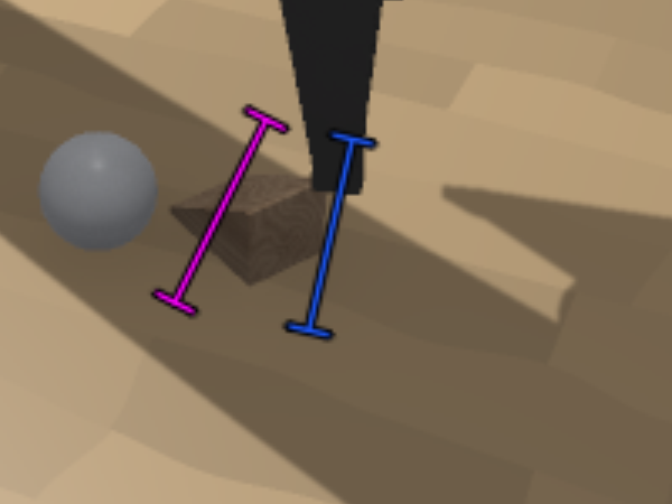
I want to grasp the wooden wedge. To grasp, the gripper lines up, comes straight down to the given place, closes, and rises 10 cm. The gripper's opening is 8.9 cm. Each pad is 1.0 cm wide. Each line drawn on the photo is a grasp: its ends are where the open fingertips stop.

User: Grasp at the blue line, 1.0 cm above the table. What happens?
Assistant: A finger catches its edge, and pushes it aside.
